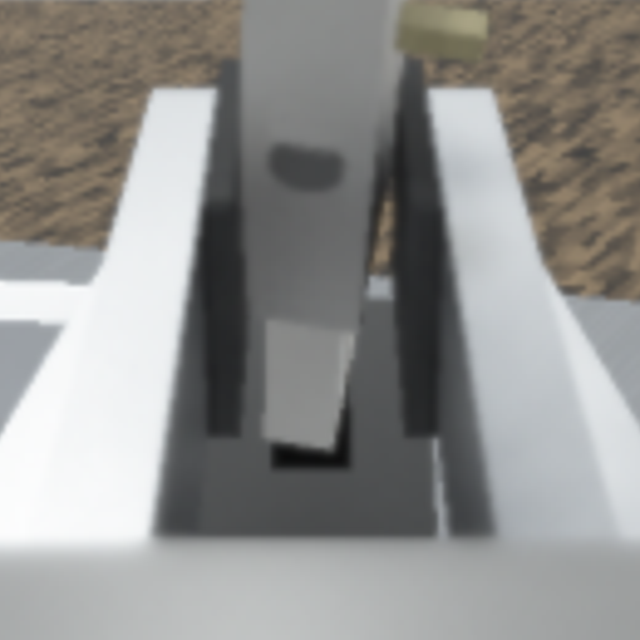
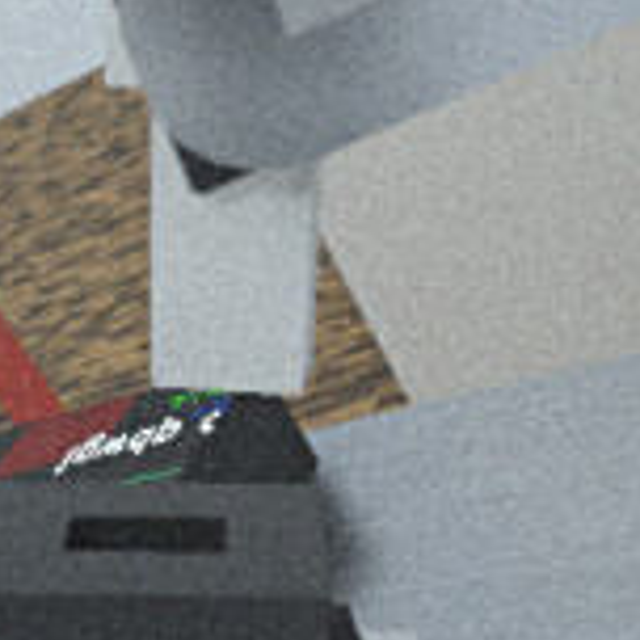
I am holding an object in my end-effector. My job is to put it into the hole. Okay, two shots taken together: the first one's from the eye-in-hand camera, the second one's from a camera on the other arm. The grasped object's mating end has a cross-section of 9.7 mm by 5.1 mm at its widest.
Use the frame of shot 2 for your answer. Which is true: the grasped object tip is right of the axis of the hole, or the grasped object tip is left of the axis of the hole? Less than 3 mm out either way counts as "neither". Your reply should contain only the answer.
right

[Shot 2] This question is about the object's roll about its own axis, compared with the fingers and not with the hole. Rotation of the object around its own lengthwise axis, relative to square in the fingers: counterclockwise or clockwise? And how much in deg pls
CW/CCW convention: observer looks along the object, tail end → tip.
clockwise, 10°

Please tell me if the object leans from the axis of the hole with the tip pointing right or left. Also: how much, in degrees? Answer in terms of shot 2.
0°

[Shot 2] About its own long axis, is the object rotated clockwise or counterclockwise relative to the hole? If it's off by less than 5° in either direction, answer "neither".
clockwise

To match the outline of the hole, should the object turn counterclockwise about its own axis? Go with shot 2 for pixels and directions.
yes

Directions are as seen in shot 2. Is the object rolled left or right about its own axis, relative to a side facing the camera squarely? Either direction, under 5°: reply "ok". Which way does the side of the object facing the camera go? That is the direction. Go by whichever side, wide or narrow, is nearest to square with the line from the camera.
left
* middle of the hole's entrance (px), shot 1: x=311, y=413
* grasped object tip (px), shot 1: x=309, y=394
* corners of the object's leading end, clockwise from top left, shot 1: x=289, y=340, x=351, y=350, x=331, y=449, x=266, y=438
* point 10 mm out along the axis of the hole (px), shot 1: x=310, y=339
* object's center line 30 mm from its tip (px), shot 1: x=326, y=112
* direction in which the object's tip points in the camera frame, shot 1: [-0.02, 0.64, 0.77]
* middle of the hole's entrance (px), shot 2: x=146, y=533
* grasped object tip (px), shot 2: x=233, y=381
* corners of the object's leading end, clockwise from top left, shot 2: x=171, y=368, x=308, y=375, x=299, y=394, x=156, y=386
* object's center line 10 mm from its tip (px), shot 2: x=237, y=219
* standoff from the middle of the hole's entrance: 11 mm
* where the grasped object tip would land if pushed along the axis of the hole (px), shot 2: x=229, y=535
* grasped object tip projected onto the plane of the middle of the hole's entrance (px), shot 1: x=310, y=472
